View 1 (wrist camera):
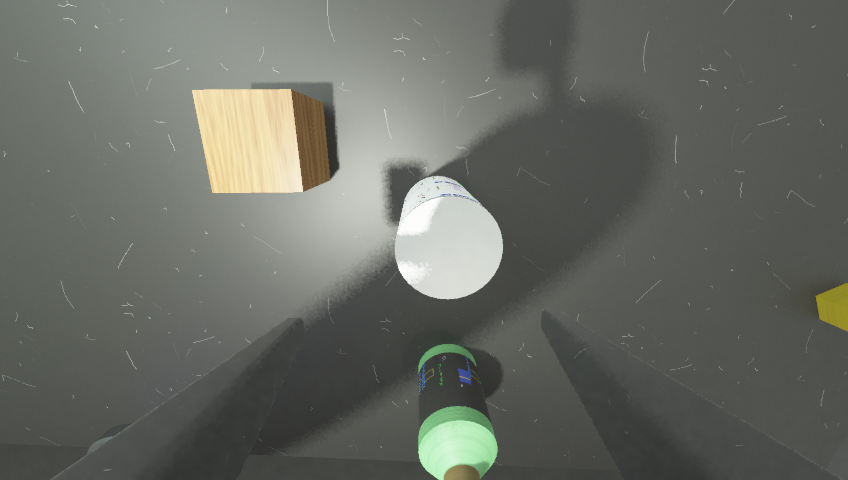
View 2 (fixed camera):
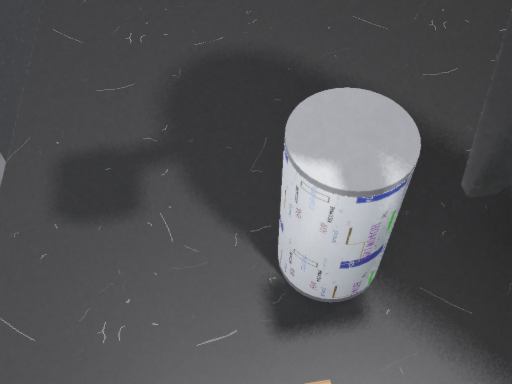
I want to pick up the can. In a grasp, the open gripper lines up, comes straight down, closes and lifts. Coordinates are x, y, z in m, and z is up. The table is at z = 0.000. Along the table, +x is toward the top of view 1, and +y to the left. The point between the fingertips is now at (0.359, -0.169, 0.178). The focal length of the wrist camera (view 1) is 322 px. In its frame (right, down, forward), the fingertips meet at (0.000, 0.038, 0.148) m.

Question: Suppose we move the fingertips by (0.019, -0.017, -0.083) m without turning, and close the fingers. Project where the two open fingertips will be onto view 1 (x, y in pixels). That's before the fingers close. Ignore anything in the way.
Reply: (366, 235) and (525, 231)

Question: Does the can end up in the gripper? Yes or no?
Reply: Yes
